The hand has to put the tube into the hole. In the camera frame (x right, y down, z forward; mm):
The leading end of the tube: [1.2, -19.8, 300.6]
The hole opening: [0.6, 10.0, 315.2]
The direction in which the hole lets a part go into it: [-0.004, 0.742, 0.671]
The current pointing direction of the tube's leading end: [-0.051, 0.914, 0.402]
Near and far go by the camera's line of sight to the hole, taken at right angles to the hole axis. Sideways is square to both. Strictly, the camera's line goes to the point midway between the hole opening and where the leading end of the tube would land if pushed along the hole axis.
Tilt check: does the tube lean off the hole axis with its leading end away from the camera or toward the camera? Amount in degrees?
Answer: 18 deg toward
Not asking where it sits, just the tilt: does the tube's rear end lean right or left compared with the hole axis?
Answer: right
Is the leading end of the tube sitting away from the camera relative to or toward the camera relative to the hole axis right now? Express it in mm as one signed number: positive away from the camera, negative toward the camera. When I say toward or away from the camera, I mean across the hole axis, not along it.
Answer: +9.2
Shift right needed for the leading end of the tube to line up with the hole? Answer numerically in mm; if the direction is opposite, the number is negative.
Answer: -0.4
